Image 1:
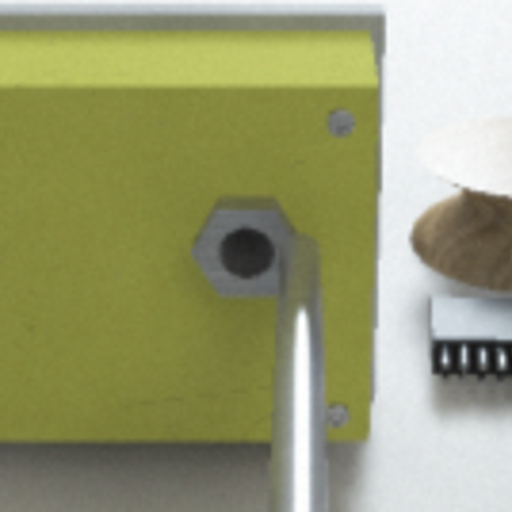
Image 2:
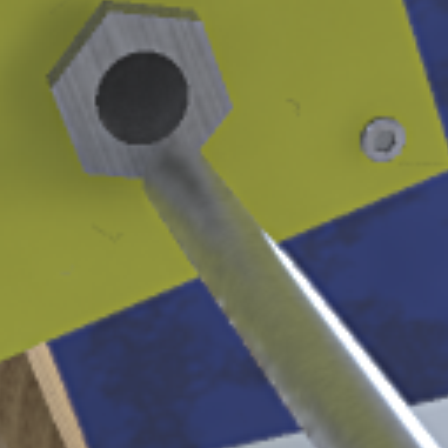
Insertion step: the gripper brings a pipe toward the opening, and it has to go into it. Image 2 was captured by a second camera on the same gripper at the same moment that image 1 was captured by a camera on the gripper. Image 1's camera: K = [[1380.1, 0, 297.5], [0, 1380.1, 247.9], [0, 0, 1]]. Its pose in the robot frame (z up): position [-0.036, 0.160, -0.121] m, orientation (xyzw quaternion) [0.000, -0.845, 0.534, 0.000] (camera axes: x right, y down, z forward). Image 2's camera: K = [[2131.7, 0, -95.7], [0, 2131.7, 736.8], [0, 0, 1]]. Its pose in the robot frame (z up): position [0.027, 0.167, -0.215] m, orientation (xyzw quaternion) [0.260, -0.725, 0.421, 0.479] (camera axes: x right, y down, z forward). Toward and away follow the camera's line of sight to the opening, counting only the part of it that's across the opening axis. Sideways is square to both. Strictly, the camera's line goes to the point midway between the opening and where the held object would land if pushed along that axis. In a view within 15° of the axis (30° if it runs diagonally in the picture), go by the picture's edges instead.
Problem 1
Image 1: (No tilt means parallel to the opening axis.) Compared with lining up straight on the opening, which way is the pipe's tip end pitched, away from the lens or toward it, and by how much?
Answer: Away from the lens, 3.4°

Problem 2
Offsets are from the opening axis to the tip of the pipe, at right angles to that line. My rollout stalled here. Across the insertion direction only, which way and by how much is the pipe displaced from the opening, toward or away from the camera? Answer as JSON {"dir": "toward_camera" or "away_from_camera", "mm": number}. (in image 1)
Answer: {"dir": "toward_camera", "mm": 0.6}

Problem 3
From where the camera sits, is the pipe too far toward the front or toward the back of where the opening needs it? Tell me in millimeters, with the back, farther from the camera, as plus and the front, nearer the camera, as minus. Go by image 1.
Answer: -0.6 mm

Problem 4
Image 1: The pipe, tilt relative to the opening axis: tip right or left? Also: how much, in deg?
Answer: Right, 0.3 degrees
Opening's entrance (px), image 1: (246, 253)
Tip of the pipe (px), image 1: (299, 252)
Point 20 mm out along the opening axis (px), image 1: (241, 316)
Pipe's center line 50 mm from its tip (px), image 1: (299, 415)
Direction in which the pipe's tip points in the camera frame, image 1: [0.00, -0.38, 0.93]
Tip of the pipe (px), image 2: (176, 178)
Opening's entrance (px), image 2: (142, 98)
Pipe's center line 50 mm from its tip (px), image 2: (309, 359)
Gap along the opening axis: 0.3 mm
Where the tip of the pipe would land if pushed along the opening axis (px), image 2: (175, 177)
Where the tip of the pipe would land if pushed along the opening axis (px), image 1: (299, 251)
